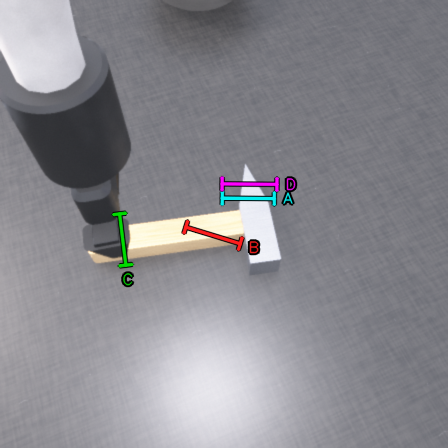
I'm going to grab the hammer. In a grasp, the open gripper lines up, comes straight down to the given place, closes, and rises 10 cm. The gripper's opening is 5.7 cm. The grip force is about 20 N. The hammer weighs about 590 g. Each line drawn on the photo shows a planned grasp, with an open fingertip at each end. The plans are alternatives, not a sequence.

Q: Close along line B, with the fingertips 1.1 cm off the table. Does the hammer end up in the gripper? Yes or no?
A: No

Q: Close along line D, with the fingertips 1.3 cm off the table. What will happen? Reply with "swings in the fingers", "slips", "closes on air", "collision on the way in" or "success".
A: swings in the fingers
